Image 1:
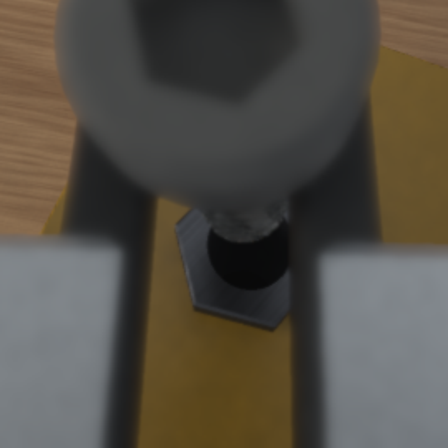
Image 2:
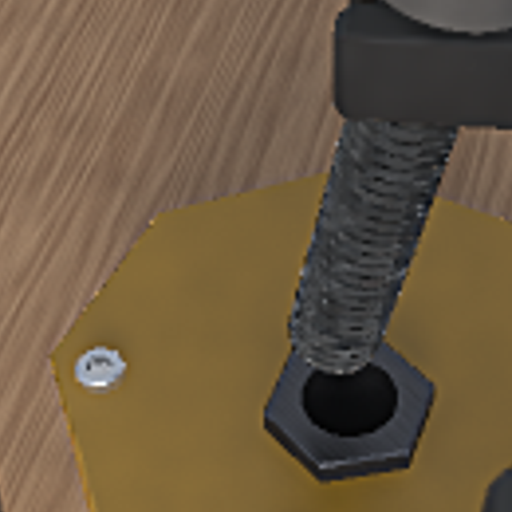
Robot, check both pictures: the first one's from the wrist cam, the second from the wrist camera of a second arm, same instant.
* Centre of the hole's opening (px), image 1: x=250, y=243
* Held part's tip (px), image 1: x=243, y=197
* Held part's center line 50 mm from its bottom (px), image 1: x=229, y=104
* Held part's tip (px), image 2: x=333, y=336
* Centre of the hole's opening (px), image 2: x=349, y=397
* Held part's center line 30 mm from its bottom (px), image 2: x=383, y=178
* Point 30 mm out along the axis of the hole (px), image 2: x=353, y=244
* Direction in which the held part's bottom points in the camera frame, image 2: [-0.15, 0.51, 0.85]
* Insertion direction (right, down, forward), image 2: [0.03, 0.58, 0.82]
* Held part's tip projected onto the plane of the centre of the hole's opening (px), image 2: x=333, y=405
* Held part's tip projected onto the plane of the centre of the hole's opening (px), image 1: x=240, y=229

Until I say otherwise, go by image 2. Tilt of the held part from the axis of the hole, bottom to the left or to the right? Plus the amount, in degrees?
Left, 10.2°

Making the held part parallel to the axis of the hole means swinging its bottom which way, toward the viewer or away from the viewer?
Toward

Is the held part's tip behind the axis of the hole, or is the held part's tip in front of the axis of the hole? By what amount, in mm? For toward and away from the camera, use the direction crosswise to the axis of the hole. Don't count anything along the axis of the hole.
In front, 1 mm

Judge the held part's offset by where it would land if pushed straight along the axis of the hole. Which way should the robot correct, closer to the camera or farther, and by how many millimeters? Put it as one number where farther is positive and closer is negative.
+1 mm
